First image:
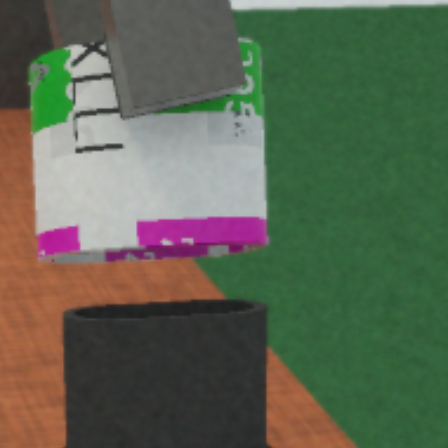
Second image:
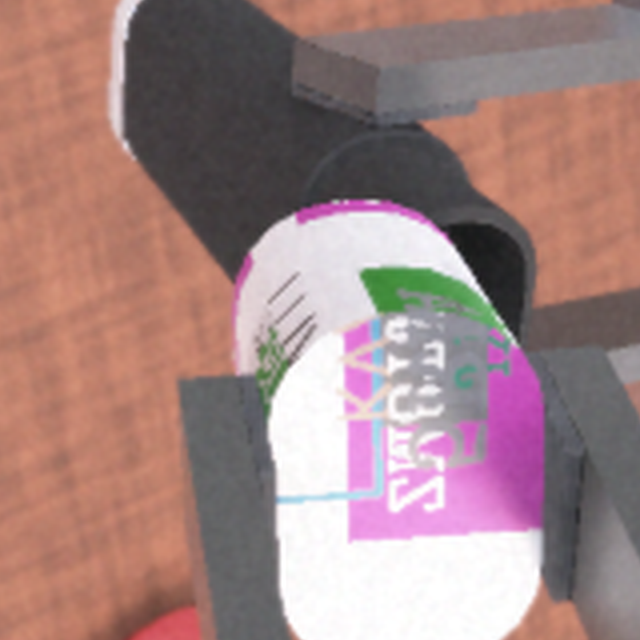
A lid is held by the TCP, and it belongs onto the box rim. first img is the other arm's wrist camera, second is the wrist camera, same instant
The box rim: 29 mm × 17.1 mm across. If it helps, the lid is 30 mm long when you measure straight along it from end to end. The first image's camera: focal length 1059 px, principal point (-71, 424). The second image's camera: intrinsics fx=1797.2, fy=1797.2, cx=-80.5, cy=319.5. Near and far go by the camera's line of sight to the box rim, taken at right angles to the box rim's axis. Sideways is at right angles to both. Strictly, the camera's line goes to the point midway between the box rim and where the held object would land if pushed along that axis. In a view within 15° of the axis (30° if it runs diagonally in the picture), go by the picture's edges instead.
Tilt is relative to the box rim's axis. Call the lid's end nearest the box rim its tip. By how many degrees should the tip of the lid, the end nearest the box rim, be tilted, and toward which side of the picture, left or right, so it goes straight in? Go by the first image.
1.7° to the left

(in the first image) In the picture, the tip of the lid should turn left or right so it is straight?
left

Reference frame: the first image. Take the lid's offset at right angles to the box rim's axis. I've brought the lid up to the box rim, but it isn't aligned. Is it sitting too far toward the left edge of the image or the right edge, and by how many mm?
The left edge, 2 mm

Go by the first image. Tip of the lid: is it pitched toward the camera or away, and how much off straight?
Toward, 9.6°

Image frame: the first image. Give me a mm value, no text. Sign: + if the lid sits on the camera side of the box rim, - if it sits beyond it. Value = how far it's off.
-13
